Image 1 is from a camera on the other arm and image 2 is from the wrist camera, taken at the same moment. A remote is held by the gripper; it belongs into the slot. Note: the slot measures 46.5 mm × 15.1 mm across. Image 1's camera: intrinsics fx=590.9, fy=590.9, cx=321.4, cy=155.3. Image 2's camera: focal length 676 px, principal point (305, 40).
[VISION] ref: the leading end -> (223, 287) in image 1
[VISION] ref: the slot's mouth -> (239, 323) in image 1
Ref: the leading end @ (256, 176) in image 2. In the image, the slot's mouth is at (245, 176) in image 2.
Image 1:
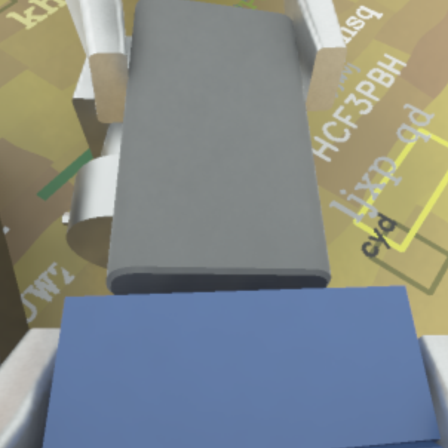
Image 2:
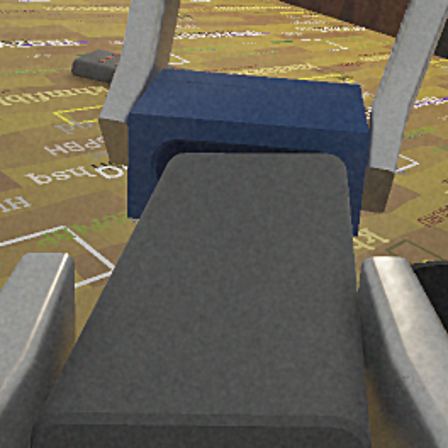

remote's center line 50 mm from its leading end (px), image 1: (218, 104)
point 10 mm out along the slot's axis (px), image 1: (237, 278)
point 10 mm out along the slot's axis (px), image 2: (241, 194)
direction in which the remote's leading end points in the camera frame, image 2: [0.02, -0.25, 0.97]
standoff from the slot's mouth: 6.3 mm
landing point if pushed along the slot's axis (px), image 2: (258, 165)
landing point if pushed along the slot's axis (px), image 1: (224, 317)
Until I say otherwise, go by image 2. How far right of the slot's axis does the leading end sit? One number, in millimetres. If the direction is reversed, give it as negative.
+2.7
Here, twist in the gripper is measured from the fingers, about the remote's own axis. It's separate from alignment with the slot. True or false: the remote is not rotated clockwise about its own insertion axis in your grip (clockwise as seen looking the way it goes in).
True
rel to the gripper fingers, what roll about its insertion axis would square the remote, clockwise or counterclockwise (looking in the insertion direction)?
clockwise
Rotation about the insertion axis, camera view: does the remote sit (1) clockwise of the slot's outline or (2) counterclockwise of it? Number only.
2
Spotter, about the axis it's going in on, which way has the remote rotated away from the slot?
Counterclockwise
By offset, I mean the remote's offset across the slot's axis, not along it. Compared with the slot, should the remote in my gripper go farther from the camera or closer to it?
It should go farther from the camera.
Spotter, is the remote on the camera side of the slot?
Yes
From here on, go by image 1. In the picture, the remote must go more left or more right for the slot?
More right
